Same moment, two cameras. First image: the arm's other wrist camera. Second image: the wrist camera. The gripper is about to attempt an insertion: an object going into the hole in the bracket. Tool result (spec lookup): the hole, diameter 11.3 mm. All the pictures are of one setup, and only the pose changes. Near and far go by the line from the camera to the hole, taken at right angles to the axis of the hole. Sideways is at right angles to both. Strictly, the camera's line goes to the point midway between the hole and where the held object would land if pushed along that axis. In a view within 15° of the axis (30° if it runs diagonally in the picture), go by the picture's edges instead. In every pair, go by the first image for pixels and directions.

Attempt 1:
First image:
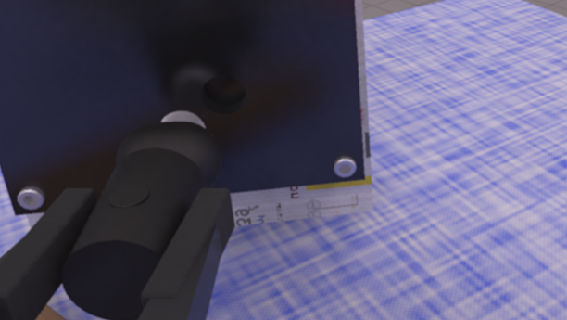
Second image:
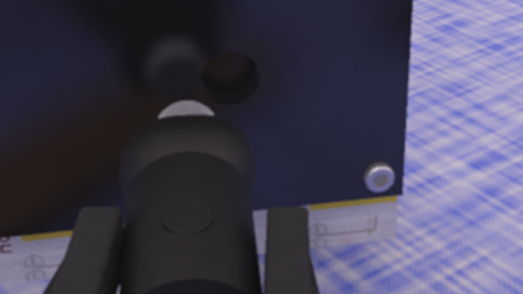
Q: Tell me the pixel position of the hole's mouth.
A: (223, 95)
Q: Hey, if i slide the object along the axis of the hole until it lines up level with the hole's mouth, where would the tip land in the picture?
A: (189, 110)

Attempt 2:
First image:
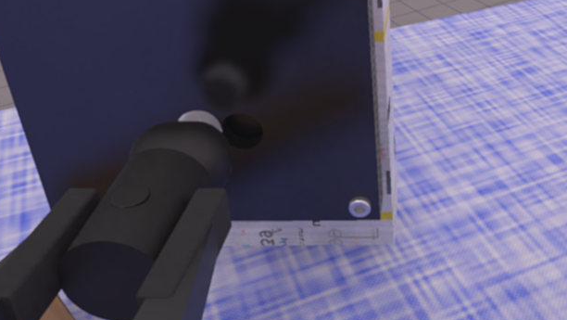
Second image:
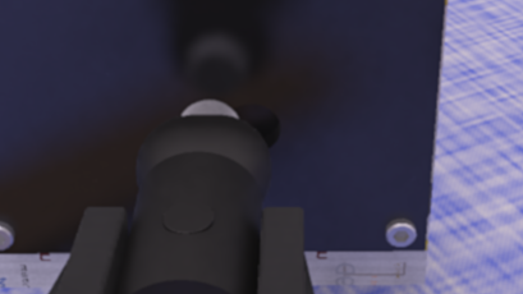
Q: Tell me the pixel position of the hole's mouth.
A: (241, 131)
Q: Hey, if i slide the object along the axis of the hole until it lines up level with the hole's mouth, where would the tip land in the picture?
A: (210, 109)

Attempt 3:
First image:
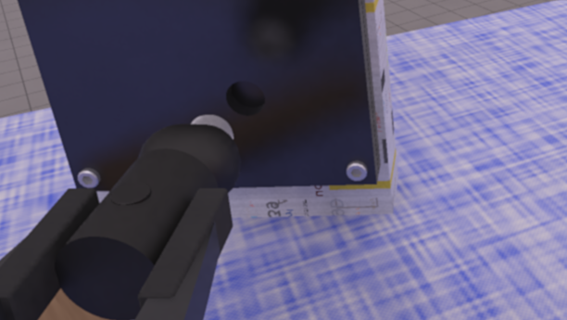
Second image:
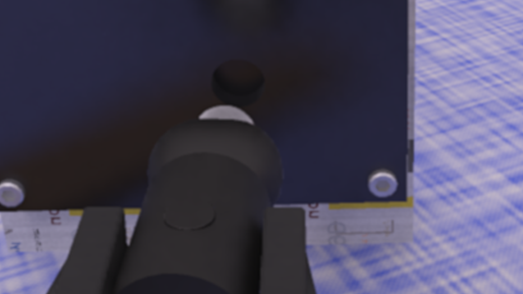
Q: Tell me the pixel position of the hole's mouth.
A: (245, 98)
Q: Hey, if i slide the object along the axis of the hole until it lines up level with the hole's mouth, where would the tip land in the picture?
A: (243, 85)

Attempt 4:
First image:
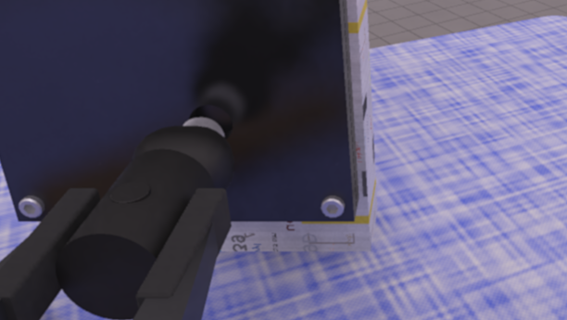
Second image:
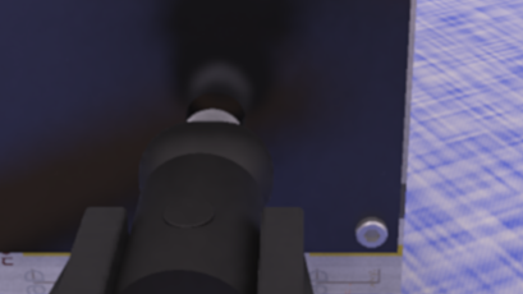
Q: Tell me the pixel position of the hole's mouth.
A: (210, 124)
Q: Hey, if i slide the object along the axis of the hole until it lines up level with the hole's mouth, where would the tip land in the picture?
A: (210, 124)
